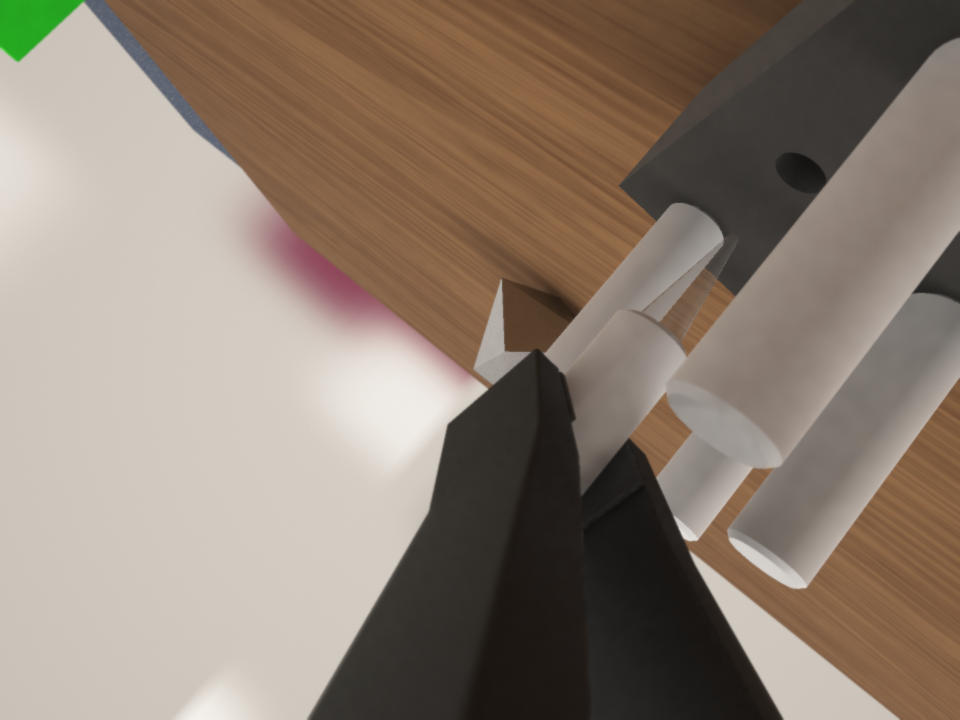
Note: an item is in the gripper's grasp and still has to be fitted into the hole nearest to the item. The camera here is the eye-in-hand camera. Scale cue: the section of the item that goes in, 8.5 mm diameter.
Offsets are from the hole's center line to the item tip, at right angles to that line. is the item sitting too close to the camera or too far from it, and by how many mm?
too far from the camera, 2.8 mm
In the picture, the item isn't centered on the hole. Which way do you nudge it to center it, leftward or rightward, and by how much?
Rightward, 1.7 mm
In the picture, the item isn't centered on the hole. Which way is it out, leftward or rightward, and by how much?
Leftward, 1.7 mm
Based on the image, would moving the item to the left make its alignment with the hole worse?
Yes
